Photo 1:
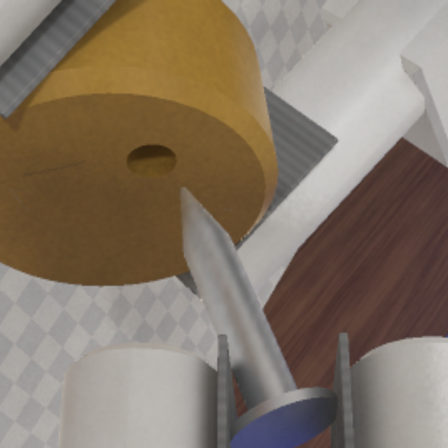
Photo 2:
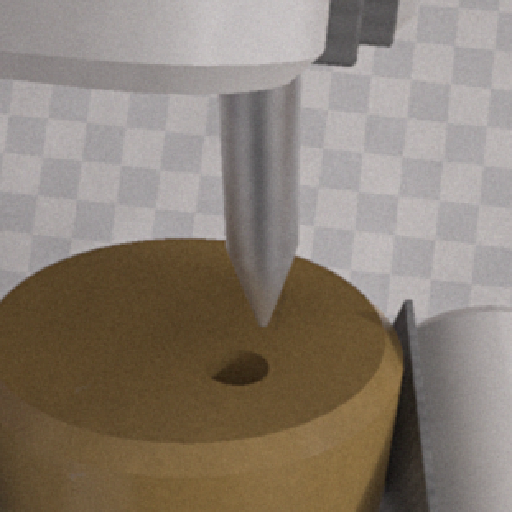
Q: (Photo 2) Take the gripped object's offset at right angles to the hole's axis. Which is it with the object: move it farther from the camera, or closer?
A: Move it farther from the camera, 3.5 mm.

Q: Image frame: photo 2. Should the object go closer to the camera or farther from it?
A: Farther

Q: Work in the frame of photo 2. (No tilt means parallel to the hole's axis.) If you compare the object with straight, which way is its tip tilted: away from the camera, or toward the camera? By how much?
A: Away from the camera, 12.3 degrees

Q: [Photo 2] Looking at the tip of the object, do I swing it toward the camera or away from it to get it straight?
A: Toward

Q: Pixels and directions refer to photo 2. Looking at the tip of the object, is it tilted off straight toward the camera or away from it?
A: Away

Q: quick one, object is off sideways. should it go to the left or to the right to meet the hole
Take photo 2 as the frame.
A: to the left

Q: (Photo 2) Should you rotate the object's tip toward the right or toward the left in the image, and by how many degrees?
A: Toward the left, 3.3°

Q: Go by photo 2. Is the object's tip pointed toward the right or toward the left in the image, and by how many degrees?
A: Toward the right, 3.3°
